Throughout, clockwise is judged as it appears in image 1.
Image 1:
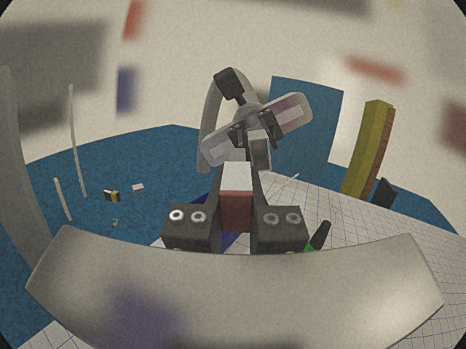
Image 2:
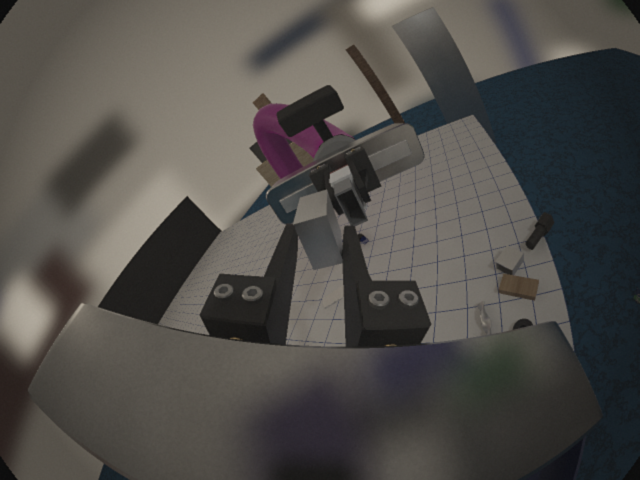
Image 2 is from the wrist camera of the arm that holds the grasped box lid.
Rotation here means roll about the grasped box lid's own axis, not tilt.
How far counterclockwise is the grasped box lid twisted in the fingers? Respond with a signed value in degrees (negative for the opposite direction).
-20
